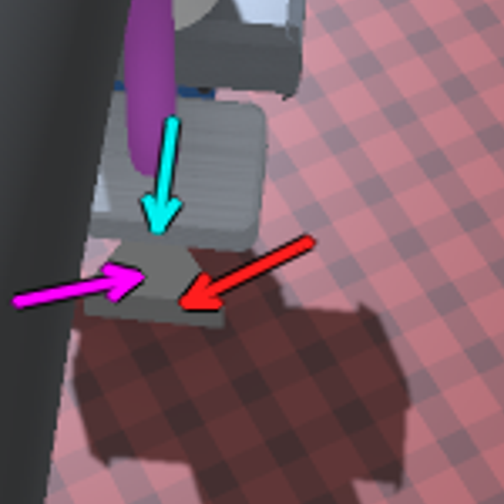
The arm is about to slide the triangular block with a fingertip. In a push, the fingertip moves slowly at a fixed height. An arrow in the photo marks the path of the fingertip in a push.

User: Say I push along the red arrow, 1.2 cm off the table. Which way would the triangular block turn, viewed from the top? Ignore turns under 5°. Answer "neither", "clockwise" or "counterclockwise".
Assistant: clockwise
